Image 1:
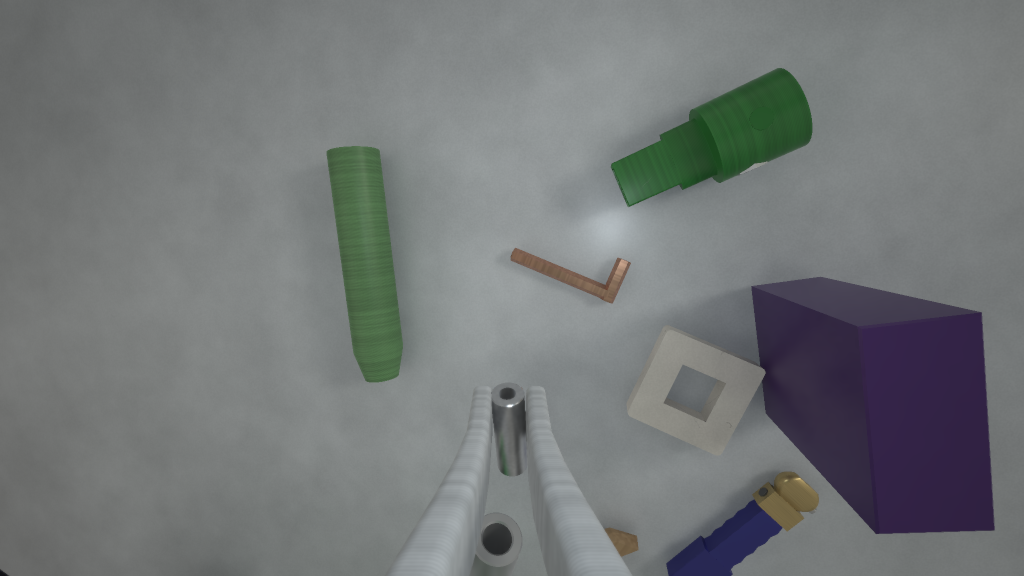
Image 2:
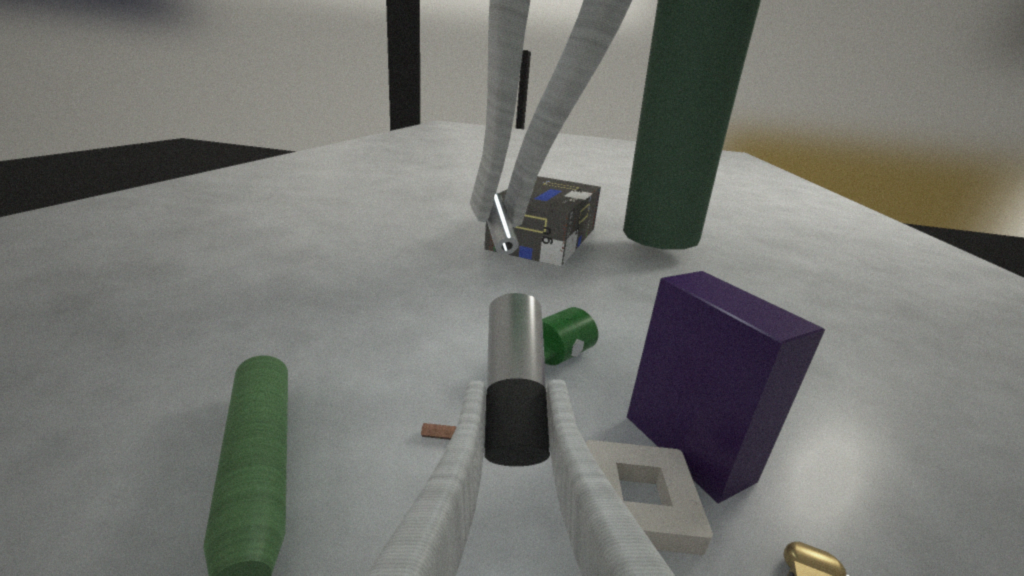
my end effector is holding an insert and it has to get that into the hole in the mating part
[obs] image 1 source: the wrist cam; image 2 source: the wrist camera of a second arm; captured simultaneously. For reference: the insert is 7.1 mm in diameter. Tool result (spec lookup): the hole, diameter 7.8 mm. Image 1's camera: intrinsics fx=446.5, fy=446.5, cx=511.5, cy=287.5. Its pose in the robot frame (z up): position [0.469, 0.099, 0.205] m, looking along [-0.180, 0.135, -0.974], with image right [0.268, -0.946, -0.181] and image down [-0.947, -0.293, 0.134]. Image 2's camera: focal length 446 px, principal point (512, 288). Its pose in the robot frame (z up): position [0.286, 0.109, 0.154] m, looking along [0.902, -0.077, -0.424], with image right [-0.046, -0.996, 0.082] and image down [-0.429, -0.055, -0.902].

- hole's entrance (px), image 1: (497, 537)
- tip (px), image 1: (512, 463)
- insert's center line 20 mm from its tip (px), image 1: (507, 400)
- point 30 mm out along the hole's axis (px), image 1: (516, 474)
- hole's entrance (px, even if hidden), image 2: (515, 307)
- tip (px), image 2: (507, 246)
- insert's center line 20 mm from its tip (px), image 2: (492, 204)
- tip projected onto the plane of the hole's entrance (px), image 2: (507, 318)
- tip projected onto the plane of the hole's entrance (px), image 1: (496, 517)
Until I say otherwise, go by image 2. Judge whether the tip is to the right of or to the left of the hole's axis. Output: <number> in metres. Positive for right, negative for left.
-0.002
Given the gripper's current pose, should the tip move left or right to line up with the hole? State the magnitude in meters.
right, 0.002 m
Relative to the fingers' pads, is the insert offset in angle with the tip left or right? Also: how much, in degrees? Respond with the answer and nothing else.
right, 3°
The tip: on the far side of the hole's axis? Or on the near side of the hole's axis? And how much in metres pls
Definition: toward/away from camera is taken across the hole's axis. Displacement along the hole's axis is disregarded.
far side, 0.005 m
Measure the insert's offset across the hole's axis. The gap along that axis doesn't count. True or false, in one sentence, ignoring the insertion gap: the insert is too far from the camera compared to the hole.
True, it is too far from the camera.
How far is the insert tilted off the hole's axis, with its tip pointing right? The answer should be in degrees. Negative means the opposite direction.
14
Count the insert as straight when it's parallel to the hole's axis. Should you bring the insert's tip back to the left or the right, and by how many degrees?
The left, 14°
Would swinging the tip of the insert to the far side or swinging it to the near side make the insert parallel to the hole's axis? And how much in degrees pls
far side, 1°
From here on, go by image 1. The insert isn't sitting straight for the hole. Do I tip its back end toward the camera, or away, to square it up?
Toward
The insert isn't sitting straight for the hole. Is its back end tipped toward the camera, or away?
Away
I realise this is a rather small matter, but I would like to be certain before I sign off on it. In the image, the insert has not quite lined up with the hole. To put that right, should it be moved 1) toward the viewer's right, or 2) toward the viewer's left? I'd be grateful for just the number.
1
